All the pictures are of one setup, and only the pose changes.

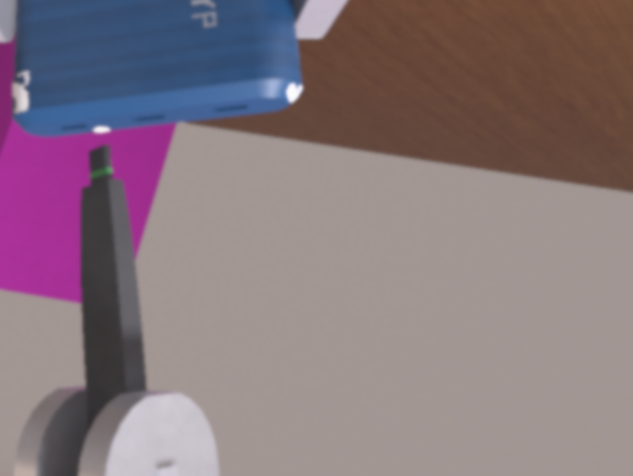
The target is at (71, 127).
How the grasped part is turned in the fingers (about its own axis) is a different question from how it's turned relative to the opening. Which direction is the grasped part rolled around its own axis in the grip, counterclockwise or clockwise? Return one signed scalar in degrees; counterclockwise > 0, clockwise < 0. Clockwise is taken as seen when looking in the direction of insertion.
0
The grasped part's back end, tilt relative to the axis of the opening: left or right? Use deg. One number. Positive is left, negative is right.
-4
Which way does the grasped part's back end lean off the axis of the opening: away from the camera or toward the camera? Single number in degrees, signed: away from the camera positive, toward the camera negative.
-2
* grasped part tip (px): (99, 148)
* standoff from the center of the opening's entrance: 2.8 mm

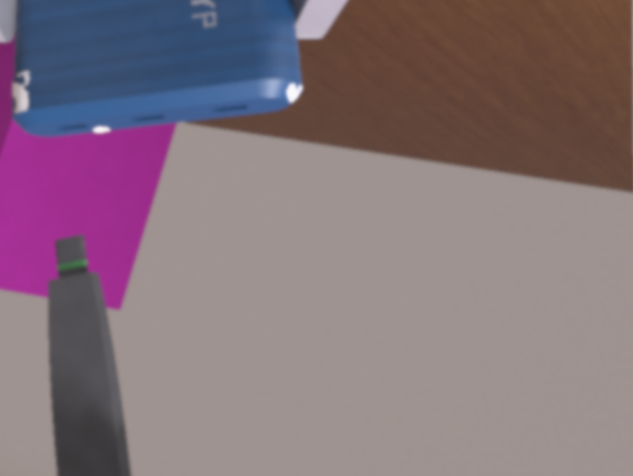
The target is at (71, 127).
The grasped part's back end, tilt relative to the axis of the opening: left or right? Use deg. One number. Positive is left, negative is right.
-7
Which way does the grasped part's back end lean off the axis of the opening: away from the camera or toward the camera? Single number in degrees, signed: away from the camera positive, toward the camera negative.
-3
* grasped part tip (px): (69, 237)
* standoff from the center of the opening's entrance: 16.2 mm

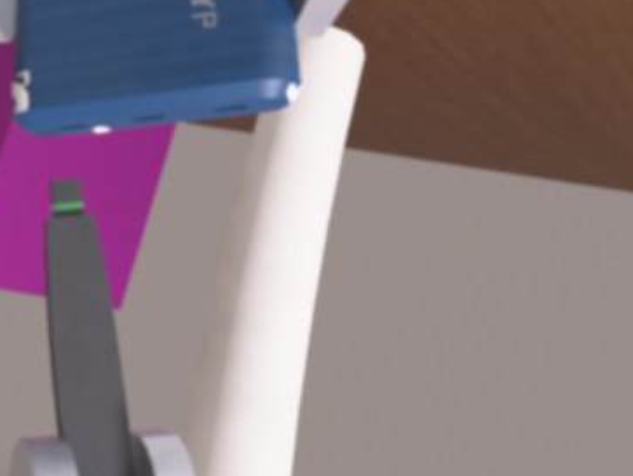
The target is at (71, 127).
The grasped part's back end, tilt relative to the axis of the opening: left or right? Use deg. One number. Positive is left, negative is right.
-7
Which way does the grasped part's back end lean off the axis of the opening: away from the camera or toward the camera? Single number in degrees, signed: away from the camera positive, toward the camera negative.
-3
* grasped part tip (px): (64, 180)
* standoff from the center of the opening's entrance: 8.2 mm
